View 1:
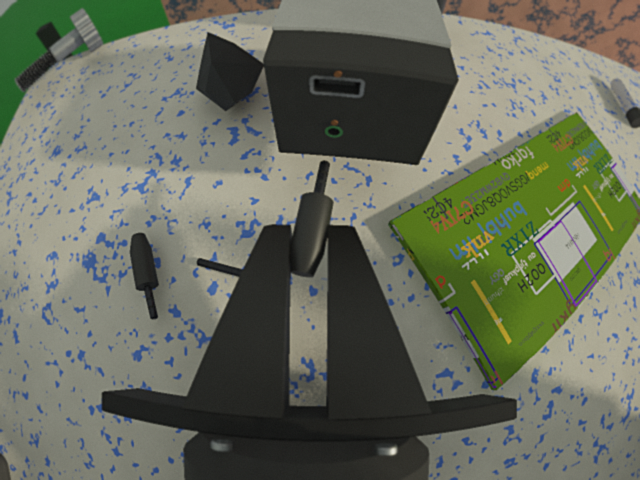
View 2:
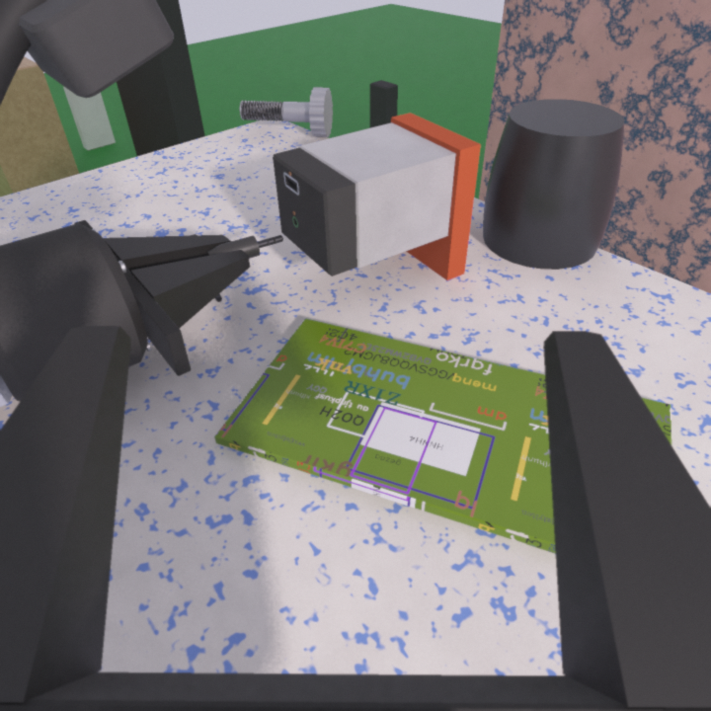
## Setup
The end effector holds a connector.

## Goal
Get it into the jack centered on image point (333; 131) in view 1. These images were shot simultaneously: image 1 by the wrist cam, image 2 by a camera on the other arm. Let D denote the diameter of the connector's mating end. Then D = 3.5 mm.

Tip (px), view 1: (325, 162)
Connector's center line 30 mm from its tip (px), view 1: (307, 249)
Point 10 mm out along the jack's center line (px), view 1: (331, 157)
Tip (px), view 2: (282, 238)
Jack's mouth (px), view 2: (295, 222)
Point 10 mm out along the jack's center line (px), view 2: (277, 227)
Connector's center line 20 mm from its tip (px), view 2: (244, 248)
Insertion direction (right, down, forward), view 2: [0.84, -0.37, 0.39]
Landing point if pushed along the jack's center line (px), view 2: (294, 234)
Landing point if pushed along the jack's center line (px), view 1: (326, 145)

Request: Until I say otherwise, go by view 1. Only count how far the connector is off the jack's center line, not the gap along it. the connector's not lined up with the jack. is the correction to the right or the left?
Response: to the right

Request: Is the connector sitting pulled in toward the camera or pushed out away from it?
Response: Pushed out away from the camera, 7.6 mm.

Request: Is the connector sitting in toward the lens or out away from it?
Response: out

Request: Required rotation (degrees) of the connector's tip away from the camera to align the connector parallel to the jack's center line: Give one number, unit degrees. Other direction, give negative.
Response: 1

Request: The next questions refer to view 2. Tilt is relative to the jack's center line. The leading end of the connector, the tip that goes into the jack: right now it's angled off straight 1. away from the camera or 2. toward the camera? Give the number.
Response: 2

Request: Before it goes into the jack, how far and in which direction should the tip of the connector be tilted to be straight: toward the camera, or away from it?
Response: 5° away from the camera

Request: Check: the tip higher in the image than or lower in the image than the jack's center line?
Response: Lower

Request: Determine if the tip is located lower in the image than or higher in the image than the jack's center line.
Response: Lower
